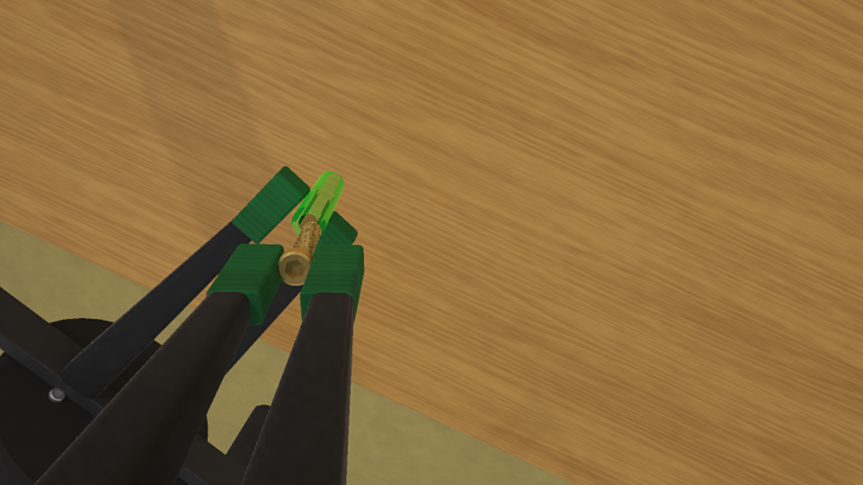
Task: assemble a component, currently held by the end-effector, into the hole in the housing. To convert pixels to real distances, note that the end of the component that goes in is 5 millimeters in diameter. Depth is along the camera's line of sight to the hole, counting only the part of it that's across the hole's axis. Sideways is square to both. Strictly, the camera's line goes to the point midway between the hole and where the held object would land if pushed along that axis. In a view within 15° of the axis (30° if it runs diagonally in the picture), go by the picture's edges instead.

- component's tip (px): (312, 230)
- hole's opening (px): (308, 223)
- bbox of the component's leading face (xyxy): [302, 221, 321, 238]
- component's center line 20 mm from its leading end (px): (302, 252)
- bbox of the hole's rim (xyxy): [298, 214, 318, 232]
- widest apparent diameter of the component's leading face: 18 px
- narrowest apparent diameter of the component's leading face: 17 px
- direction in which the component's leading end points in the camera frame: [-0.07, -0.28, 0.96]

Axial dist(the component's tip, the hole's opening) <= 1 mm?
yes
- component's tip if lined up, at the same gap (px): (308, 224)
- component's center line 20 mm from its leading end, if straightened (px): (297, 257)
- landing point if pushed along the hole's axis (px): (312, 229)

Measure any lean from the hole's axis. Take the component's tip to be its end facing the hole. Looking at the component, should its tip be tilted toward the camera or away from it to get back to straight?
toward

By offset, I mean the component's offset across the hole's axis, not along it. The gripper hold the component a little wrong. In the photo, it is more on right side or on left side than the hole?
Right side

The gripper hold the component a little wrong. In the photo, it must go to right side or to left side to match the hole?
Left side

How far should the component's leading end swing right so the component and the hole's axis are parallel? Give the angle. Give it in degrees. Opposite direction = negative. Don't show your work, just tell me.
1

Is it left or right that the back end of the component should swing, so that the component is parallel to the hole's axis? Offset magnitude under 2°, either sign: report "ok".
ok

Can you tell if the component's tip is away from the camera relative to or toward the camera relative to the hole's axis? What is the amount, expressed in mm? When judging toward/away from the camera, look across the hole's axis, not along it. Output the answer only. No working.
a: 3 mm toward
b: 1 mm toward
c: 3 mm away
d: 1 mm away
d

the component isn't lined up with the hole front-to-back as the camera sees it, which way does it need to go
forward, toward the camera
